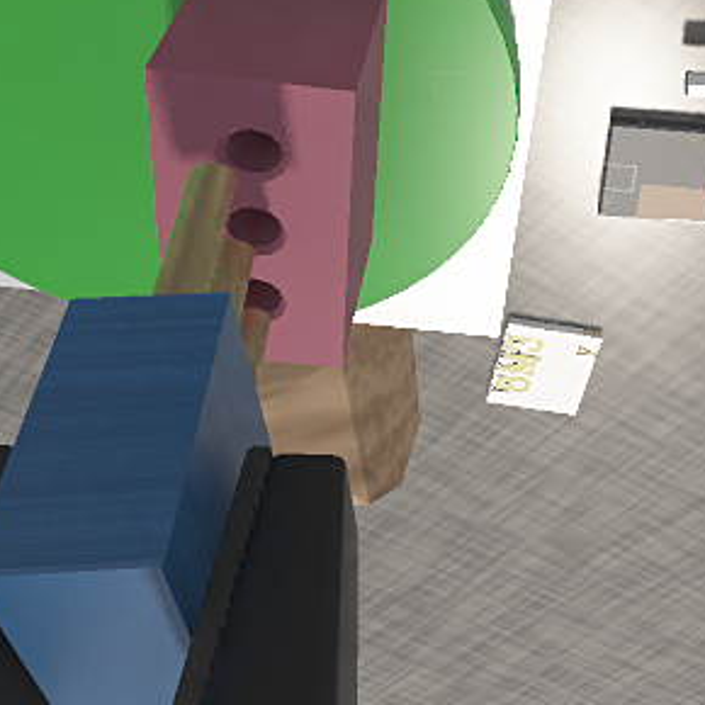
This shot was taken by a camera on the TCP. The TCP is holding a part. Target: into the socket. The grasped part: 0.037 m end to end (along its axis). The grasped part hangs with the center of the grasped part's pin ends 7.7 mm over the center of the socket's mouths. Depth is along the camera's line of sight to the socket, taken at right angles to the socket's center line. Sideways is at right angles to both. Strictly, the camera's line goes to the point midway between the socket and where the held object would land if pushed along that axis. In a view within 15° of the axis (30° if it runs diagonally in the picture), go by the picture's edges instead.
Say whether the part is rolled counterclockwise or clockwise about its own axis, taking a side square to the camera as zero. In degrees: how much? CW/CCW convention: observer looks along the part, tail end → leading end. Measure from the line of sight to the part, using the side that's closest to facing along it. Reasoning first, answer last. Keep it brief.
Across its leading end, its midline runs from (211,254) to (253,252)
Square to the camera, that would run from (211,250) to (253,256)
So it's rolled about 18° counterclockwise
Final answer: Counterclockwise, 18 deg
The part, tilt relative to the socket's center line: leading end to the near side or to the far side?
Near side
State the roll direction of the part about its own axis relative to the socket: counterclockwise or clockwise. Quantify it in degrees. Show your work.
Across its leading end, its midline runs from (211,254) to (253,252)
Matched to the socket, that would run from (211,252) to (253,253)
So it's rolled about 7° counterclockwise
Final answer: Counterclockwise, 7 deg
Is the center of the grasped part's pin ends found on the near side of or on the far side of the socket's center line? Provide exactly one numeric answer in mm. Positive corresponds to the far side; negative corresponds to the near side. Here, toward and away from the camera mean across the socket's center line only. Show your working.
Leading end at (232,253), socket at (252,232)
Gap along the axis ≈ 7.7 mm
Pushed straight in, it lands at (253,197)
Its miss has a component of 34.0 px to the near side
Scale that way ≈ 6.1 px/mm
Offset = 34.0 / 6.1 = 5.6 mm
Final answer: -5.6
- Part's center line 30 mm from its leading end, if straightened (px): (116,560)
